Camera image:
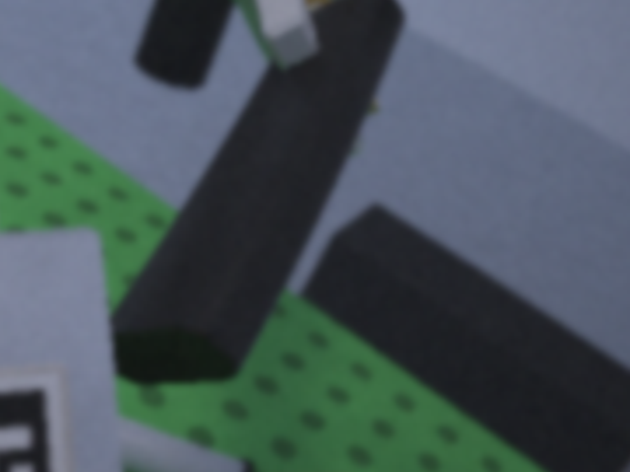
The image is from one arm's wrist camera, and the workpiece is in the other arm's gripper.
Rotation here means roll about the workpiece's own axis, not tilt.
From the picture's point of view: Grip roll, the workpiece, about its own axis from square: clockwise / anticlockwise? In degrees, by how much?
13° anticlockwise
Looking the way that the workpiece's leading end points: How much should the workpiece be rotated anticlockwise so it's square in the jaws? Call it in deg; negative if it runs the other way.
13
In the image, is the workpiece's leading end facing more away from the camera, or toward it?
toward
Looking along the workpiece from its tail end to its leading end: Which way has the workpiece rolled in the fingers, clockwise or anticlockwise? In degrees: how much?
13° clockwise
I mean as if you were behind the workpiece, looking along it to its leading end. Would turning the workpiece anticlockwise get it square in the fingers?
yes
